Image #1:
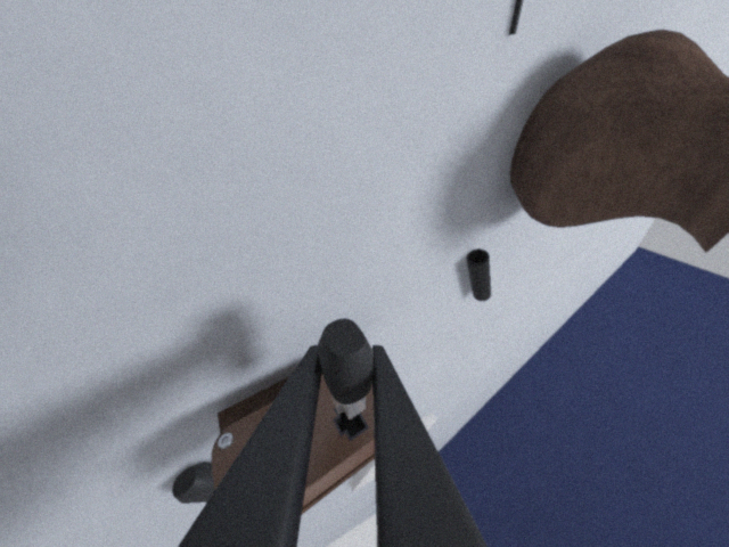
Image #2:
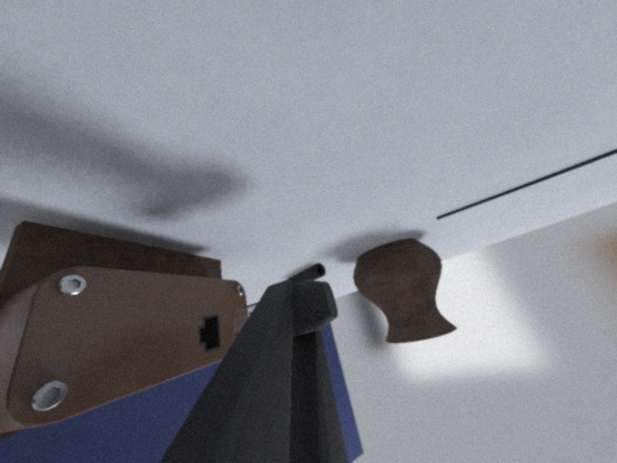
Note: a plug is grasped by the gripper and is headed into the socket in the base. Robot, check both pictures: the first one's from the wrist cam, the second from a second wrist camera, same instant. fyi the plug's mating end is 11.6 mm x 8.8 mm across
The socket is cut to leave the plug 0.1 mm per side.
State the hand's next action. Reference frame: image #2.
It's lined up and straight, so slide it straight in.
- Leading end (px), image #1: x=349, y=399
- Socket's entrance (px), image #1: x=351, y=418
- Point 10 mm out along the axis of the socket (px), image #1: x=350, y=407
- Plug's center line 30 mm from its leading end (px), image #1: x=345, y=350
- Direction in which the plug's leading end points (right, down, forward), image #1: [0.00, 0.79, 0.62]
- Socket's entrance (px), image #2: x=212, y=332
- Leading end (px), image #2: x=243, y=323
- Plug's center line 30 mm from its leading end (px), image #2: x=313, y=304
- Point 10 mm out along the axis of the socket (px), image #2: x=231, y=327
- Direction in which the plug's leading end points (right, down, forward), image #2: [-0.90, 0.35, 0.27]
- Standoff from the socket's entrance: 15.9 mm
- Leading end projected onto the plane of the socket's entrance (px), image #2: x=212, y=332
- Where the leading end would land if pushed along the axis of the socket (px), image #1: x=351, y=418
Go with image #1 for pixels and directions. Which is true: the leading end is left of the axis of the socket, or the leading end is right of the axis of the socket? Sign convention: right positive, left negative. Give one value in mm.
0.0
